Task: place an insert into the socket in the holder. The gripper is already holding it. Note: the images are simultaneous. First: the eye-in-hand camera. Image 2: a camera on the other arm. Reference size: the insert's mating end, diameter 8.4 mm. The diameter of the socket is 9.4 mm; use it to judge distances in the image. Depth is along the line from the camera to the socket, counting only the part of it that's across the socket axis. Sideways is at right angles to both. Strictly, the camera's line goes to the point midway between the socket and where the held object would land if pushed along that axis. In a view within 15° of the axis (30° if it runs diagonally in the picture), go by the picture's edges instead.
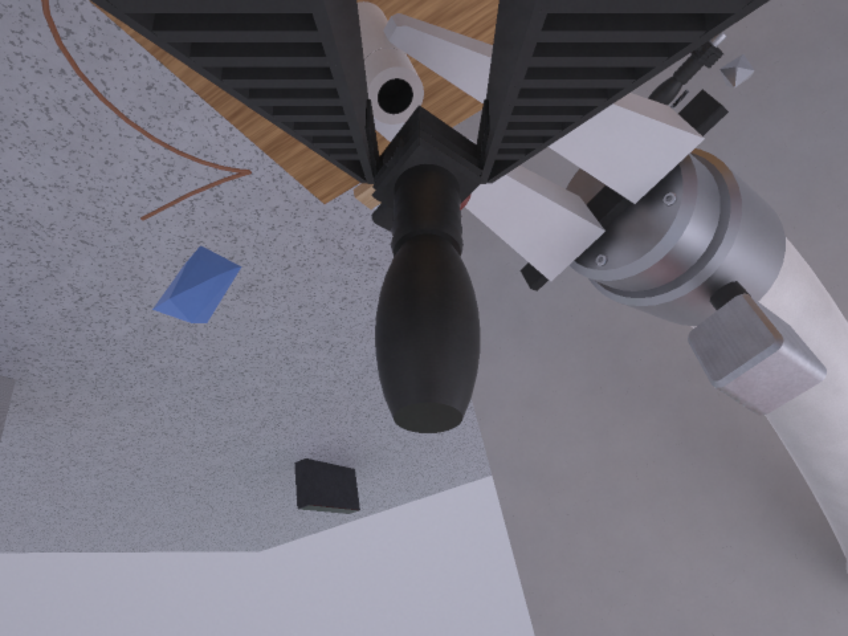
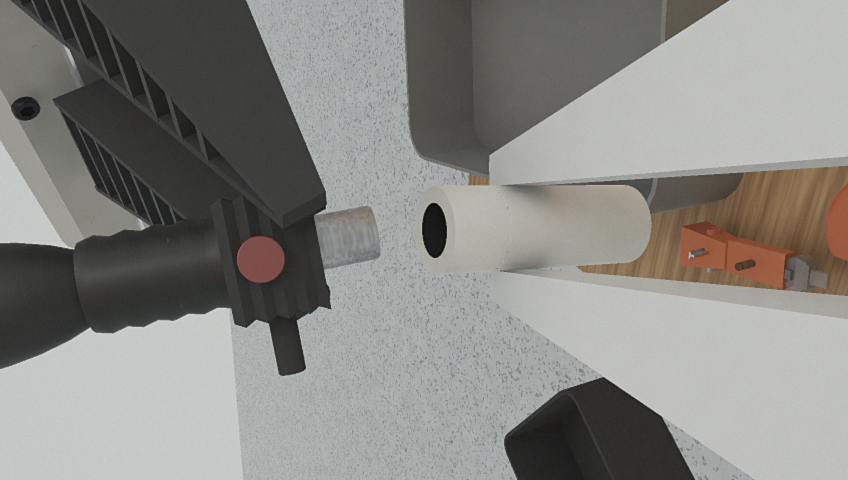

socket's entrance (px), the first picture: (395, 96)
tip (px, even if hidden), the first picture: (426, 132)
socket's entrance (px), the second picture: (434, 230)
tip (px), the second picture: (374, 231)
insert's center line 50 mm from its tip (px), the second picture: (23, 299)
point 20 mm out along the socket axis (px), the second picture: (320, 234)
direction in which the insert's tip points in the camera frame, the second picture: [0.96, -0.19, 0.22]
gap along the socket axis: 13 mm
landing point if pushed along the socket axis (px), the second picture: (449, 229)
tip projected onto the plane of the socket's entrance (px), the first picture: (412, 105)
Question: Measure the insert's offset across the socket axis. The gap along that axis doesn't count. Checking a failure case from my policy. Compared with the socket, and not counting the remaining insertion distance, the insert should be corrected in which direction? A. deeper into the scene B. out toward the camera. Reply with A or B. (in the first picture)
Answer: B
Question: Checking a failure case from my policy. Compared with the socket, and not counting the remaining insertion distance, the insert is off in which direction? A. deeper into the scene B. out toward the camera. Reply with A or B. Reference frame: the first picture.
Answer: A
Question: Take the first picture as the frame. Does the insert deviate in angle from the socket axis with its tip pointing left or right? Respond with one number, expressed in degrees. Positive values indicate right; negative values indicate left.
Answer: 14
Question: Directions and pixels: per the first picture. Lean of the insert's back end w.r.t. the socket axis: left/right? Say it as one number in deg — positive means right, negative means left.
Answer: -14
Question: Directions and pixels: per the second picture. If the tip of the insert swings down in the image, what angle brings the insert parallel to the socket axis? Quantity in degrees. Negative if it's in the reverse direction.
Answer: 9
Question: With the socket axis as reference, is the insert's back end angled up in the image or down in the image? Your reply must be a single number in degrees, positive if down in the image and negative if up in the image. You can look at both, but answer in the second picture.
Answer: 9
